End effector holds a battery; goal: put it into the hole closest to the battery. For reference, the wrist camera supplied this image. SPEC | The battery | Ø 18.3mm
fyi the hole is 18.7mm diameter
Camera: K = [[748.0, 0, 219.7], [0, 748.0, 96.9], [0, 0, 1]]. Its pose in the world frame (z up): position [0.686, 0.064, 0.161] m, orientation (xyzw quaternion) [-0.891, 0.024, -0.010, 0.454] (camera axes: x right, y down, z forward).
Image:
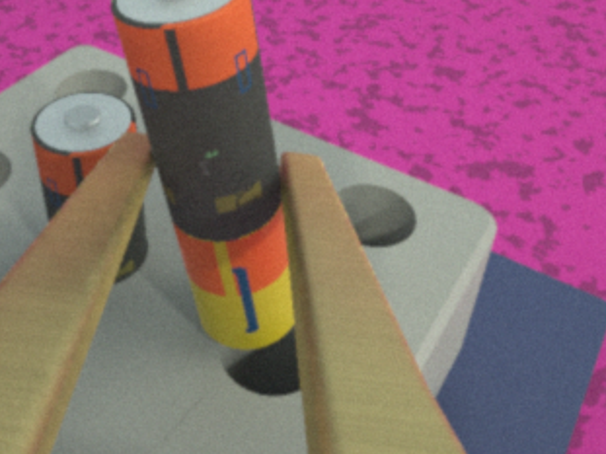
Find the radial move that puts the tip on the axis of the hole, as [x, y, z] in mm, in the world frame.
[3.3, -6.8, 0.0]

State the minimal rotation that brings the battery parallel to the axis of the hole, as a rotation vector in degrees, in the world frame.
[0, 9, 0]

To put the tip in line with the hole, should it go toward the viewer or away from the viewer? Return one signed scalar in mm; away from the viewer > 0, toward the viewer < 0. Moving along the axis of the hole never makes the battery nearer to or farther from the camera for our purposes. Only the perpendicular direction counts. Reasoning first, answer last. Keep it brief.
Tip at [249, 306], hole at [271, 348]
Gap along the axis ≈ 2.9 mm
Pushed straight in, it lands at [249, 316]
Its miss has a component of 29.5 px away from the viewer
Scale that way ≈ 4.7 px/mm
Offset = 29.5 / 4.7 = 6.3 mm
Answer: -6.3

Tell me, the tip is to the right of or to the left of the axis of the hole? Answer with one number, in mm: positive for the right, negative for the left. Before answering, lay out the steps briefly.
Tip at [249, 306], hole at [271, 348]
Gap along the axis ≈ 2.9 mm
Pushed straight in, it lands at [249, 316]
Its miss has a component of 23.5 px to the left
Scale that way ≈ 5.6 px/mm
Offset = 23.5 / 5.6 = 4.2 mm
Answer: -4.2

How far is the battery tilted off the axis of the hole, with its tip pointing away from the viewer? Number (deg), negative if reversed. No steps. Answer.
1

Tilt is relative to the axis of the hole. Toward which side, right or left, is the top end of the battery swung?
left

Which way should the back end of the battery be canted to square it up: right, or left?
It should be canted right.
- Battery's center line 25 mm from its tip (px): [227, 208]
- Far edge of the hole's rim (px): [272, 304]
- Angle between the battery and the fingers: 68°
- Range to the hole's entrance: 13.9 cm
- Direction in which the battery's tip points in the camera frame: [0.16, 0.80, 0.58]
